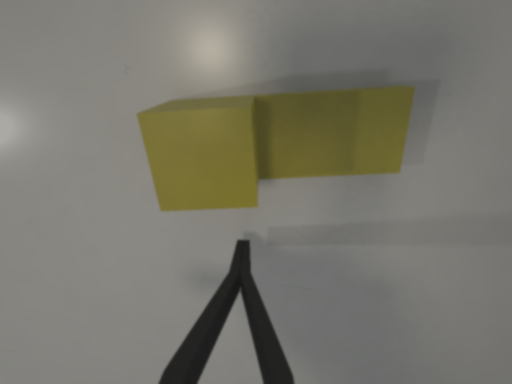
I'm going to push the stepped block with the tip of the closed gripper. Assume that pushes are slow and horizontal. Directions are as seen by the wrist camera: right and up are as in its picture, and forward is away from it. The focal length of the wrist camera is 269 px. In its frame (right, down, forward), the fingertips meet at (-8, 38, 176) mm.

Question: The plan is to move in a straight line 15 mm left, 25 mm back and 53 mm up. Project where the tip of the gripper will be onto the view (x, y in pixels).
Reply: (215, 165)

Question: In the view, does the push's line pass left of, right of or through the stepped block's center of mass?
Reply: Left of it

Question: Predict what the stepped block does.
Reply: It slides, and turns clockwise by about 15° (seen from above).
